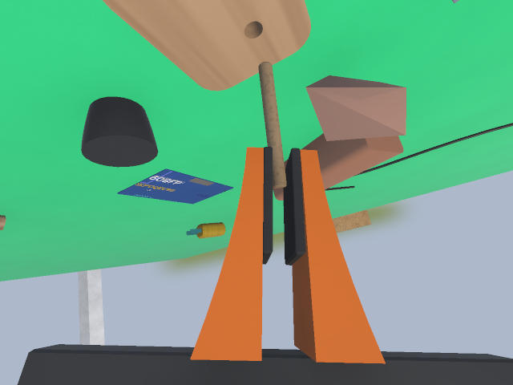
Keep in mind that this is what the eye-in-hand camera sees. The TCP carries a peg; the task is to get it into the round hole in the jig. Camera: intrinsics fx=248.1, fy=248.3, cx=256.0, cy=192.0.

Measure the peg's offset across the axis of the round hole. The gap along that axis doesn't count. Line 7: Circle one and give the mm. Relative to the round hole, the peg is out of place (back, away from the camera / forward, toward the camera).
Back, away from the camera, 10 mm
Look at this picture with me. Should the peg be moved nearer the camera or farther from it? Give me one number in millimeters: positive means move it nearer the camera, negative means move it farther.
+10 mm
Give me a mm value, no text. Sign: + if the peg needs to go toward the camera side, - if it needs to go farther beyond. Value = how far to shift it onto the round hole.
10
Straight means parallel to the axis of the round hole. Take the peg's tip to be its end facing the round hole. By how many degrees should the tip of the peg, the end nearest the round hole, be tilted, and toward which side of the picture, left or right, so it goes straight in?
8° to the left
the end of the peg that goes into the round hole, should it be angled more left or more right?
left
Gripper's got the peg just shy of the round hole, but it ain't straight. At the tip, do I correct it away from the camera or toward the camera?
Away
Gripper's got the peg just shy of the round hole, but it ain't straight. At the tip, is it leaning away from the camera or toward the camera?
Toward
